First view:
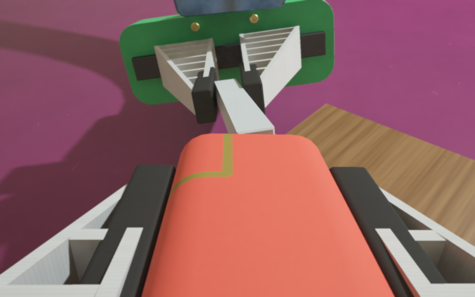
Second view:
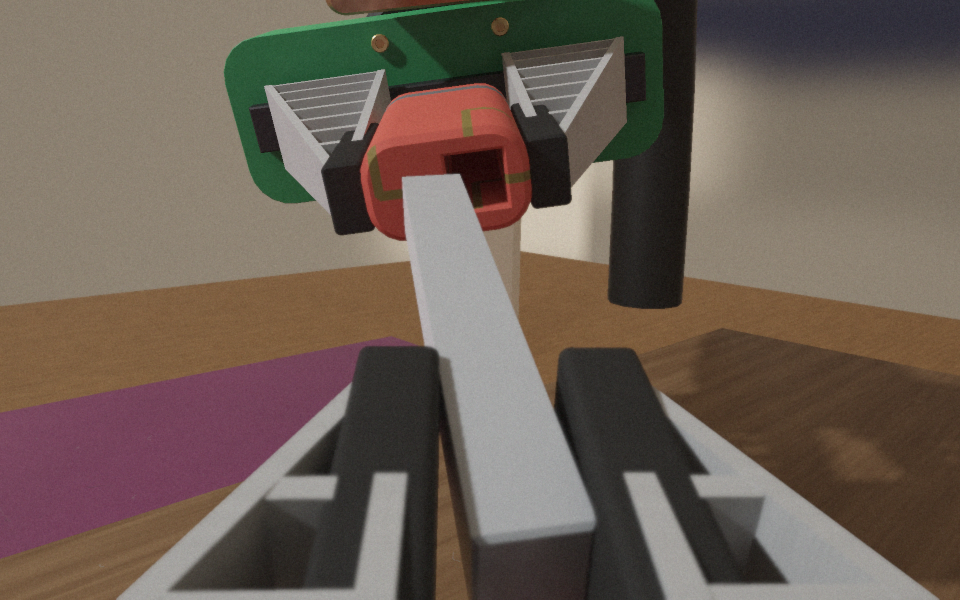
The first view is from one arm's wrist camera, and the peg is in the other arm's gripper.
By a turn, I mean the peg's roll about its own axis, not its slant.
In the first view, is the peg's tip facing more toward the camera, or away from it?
toward
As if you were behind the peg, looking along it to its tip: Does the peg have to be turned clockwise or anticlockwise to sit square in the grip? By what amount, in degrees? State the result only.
clockwise, 1.8°
